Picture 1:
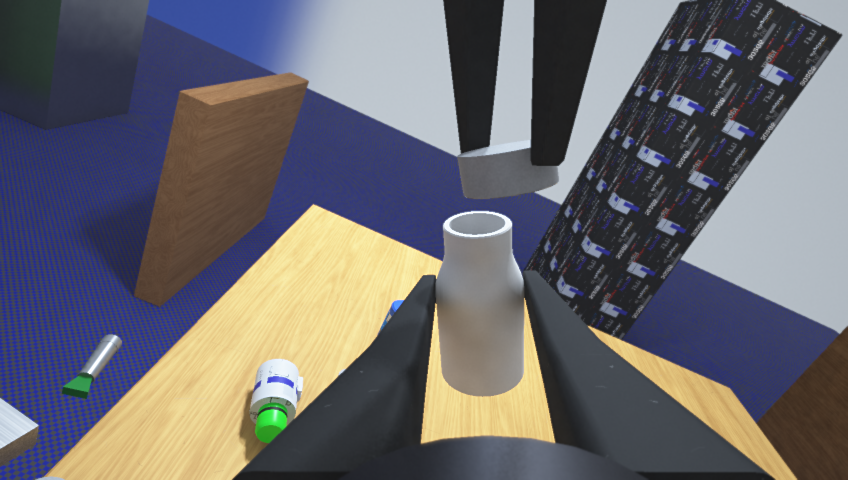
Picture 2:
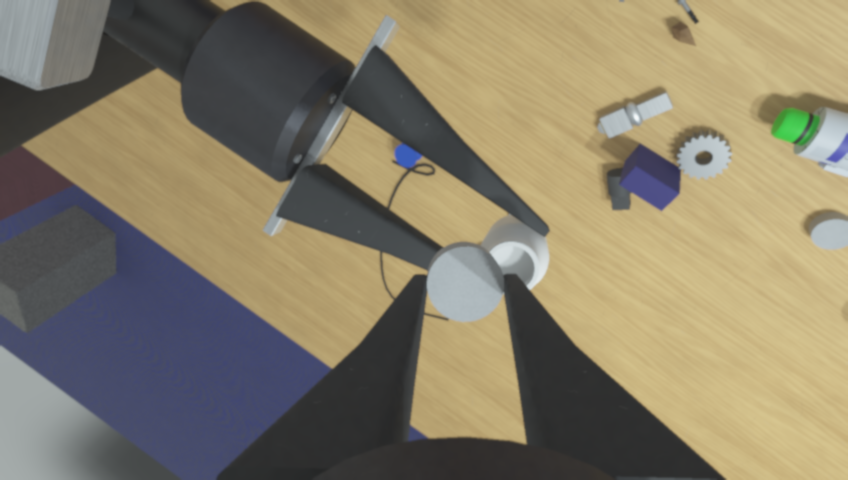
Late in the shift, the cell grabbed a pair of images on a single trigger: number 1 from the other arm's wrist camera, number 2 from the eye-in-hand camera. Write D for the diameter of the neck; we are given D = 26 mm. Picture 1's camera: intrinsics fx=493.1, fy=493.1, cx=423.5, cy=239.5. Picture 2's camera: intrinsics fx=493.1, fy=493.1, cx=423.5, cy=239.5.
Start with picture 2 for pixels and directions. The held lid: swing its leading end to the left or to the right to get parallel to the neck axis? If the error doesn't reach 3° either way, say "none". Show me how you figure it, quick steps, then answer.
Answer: Leading end at (463, 277)
10 mm back along its center line: (465, 282)
If it were straight, that would be at (460, 282)
The difference has a component of 4.9 px to the right
At about 2.42 px/mm, that's 4.9 / 2.42 = 2.0 mm
Its back end leans asin(2.0 / 10) = 12° that way, so its leading end points to the left
Answer: Right
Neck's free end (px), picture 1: (477, 223)
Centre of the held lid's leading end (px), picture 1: (510, 187)
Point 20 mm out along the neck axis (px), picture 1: (475, 172)
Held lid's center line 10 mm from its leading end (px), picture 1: (506, 157)
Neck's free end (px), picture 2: (511, 268)
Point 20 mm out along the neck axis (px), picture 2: (509, 278)
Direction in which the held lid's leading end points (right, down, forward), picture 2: [0.01, -0.15, 0.99]
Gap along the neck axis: 18.9 mm
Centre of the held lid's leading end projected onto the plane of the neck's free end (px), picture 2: (468, 267)
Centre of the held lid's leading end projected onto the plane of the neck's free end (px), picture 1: (510, 239)
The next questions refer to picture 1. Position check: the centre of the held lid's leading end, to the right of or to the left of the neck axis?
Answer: Right
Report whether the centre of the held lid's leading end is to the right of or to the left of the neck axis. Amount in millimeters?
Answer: Right, 11.9 mm
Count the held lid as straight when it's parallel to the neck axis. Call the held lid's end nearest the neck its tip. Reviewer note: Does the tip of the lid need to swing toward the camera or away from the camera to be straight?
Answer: The tip needs to swing 9° away from the camera.
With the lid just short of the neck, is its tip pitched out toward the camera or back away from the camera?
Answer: Out toward the camera
